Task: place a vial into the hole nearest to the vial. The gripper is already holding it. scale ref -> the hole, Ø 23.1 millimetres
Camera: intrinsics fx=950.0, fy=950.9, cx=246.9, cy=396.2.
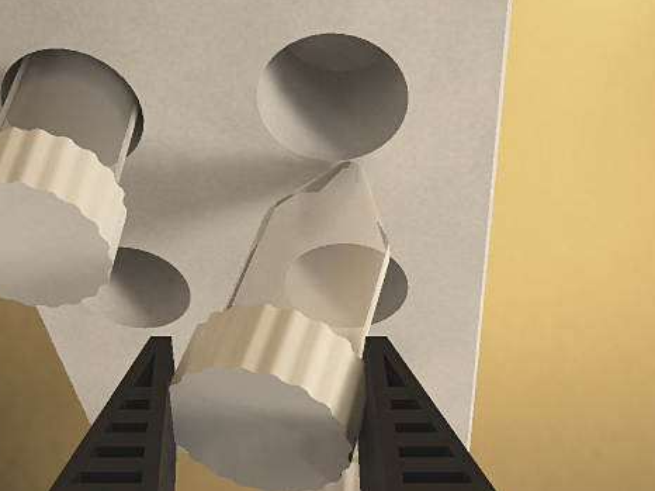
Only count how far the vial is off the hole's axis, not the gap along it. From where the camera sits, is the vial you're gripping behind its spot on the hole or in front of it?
Behind

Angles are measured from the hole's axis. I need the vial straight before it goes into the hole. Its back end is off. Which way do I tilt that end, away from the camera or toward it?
Away from the camera.

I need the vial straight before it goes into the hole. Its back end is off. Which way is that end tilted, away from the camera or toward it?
Toward the camera.

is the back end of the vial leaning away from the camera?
no

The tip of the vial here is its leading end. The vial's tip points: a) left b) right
b

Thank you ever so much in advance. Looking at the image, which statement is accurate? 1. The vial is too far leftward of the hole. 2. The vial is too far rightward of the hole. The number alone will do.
2

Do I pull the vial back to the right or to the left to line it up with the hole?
left
